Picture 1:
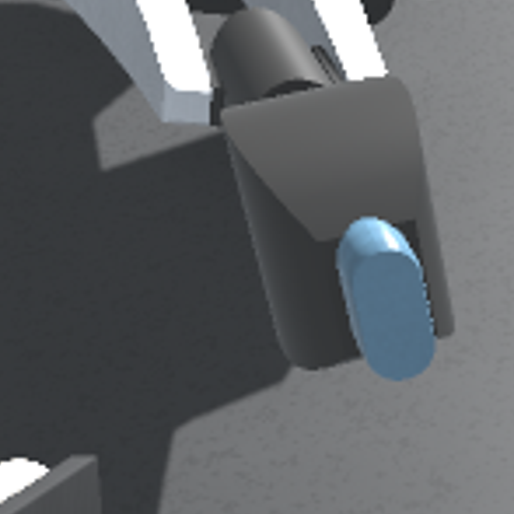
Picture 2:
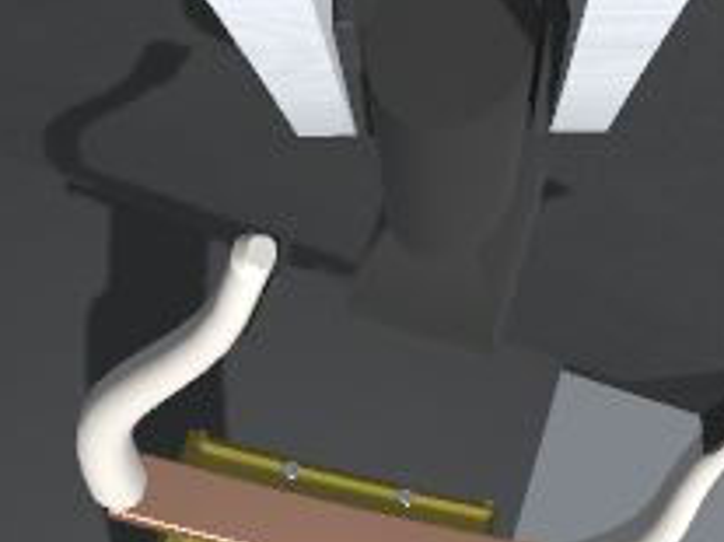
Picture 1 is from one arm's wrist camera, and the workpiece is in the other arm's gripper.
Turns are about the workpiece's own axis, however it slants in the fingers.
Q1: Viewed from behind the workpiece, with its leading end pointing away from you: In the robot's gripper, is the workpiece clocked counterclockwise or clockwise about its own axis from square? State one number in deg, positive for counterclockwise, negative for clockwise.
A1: -18

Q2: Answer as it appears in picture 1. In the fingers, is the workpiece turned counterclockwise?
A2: yes
